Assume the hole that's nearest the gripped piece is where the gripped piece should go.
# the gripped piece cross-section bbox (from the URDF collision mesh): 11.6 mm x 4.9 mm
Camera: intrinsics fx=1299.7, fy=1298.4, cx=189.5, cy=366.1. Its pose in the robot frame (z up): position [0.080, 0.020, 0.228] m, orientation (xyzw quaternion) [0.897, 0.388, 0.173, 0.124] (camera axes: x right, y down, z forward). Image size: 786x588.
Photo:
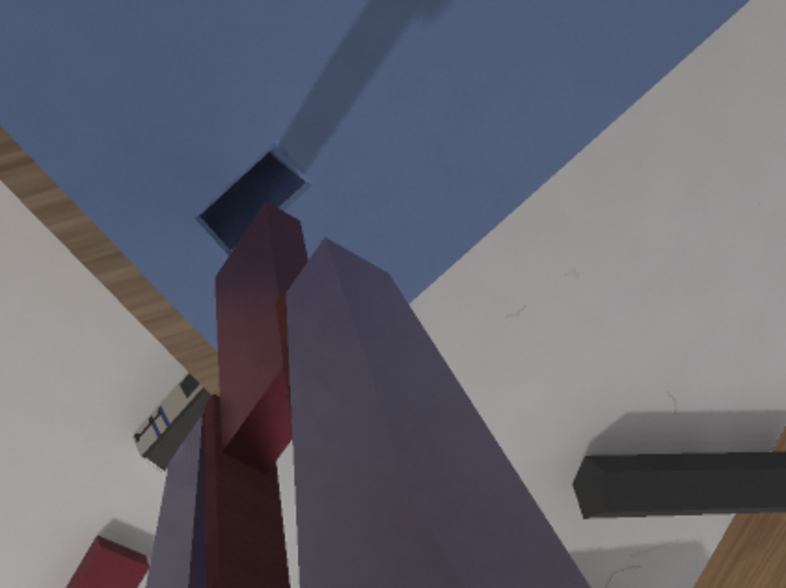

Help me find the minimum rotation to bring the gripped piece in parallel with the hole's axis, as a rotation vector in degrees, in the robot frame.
[-14, 3, 0]

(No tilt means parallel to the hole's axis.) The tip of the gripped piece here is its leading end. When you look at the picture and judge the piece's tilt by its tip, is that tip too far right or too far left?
The tip is too far right.

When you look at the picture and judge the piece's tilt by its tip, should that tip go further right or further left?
The tip should go further left.

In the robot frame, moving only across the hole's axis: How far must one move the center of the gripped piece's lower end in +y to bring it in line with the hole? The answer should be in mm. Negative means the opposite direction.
4.1

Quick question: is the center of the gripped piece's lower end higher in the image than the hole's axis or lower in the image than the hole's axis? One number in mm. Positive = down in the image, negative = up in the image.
2.9

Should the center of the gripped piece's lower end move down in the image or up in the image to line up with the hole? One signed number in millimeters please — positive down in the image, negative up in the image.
-2.9

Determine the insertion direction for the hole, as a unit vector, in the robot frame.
[0.00, 0.00, -1.00]

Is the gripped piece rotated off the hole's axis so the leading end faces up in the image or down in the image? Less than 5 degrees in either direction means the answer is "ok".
Up

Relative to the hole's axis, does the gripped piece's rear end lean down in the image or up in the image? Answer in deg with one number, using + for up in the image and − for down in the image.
-6

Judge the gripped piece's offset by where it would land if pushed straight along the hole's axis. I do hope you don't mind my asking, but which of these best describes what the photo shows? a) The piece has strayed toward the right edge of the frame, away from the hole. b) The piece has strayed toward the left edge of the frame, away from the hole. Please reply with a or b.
b

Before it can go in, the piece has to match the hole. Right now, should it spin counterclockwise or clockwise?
clockwise

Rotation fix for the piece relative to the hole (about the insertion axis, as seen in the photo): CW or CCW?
CW

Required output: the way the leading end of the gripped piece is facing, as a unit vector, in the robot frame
[0.05, 0.23, -0.97]

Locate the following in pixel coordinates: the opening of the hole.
(254, 200)

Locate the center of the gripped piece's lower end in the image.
(257, 249)

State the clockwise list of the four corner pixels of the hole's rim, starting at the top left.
(200, 217), (276, 147), (307, 183), (232, 252)

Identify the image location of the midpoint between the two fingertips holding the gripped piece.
(273, 364)

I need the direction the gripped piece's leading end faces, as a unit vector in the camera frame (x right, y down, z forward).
[0.00, -0.47, 0.88]

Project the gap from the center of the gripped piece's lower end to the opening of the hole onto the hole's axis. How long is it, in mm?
12.4 mm

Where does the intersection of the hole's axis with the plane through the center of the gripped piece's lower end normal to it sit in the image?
(280, 224)

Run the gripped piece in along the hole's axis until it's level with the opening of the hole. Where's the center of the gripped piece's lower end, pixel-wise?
(232, 223)

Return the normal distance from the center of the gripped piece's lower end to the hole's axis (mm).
4.1
